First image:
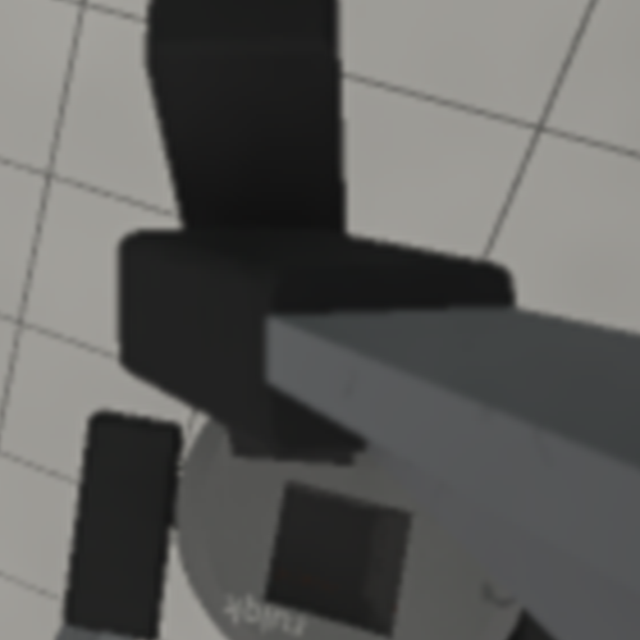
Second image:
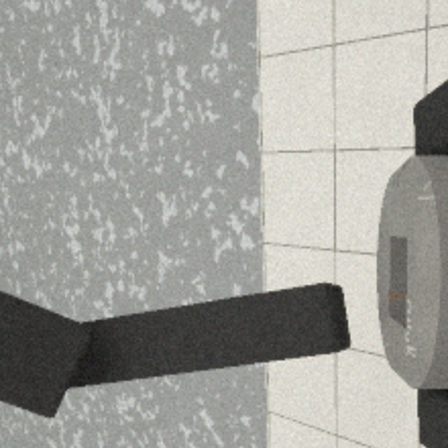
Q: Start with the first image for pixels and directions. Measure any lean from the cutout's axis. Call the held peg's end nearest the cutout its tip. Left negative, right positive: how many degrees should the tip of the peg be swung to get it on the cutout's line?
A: -6°
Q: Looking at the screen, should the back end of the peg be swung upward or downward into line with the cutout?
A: downward
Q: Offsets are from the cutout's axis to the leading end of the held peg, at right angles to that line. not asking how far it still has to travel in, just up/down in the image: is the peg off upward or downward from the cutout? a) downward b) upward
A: b
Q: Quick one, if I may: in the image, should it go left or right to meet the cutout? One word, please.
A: right
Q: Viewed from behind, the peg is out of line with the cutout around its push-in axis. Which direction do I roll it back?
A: Clockwise
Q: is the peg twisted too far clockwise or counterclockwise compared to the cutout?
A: counterclockwise
